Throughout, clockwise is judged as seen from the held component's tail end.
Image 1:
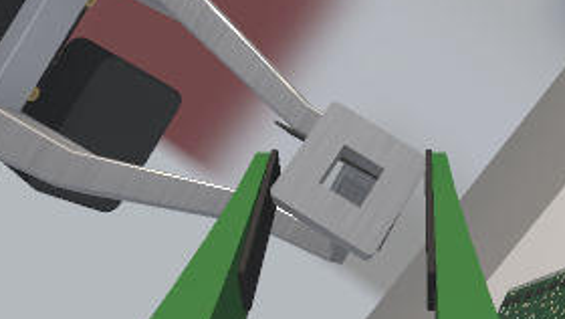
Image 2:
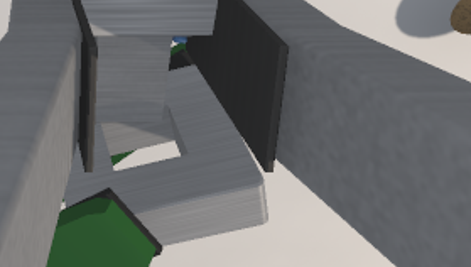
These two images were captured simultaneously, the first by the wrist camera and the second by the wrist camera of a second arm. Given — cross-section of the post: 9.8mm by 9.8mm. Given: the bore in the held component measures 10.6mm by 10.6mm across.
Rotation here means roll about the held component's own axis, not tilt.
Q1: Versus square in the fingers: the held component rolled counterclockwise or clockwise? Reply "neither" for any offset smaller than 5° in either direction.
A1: Clockwise
